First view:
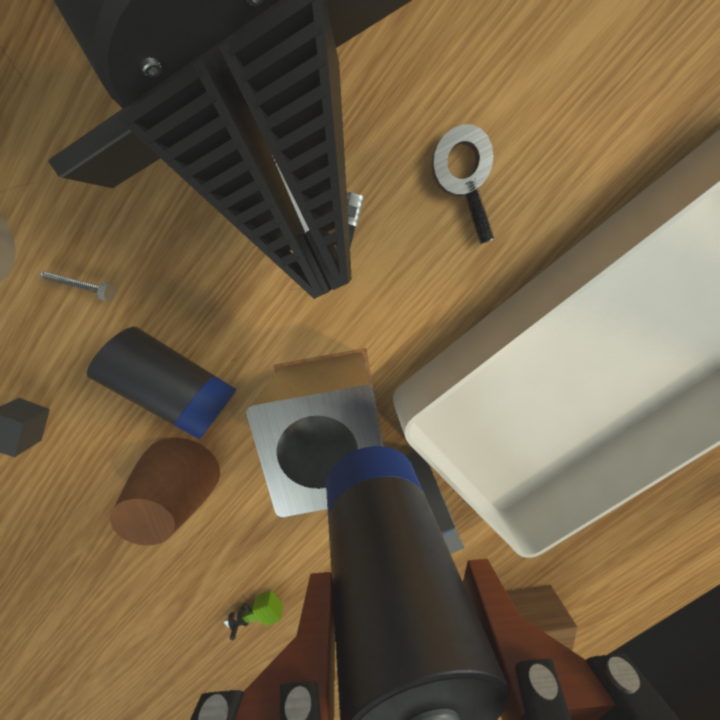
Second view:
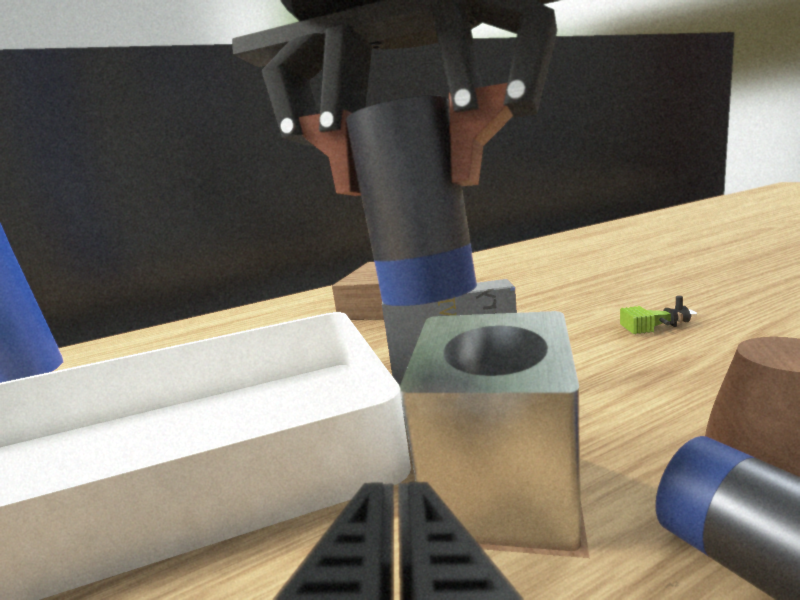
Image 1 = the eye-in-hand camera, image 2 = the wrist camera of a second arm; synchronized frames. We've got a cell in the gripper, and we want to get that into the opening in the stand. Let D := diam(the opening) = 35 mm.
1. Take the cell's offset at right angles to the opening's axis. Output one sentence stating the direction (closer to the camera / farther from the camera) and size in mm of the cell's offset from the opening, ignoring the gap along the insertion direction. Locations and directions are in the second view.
The cell is 7 mm farther from the camera.
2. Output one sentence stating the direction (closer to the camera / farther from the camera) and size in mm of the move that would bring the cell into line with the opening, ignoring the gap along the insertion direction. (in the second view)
Move it 7 mm closer to the camera.
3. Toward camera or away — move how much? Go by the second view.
7 mm toward the camera.
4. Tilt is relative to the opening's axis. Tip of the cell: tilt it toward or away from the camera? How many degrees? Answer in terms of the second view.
Away, 9.8°
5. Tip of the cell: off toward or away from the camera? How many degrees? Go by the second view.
Toward, 9.8°
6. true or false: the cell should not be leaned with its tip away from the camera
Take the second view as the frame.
false
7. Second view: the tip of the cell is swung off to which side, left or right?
right
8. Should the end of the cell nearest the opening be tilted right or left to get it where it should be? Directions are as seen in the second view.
left
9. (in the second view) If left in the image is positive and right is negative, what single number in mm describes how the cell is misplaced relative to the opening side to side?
+20 mm
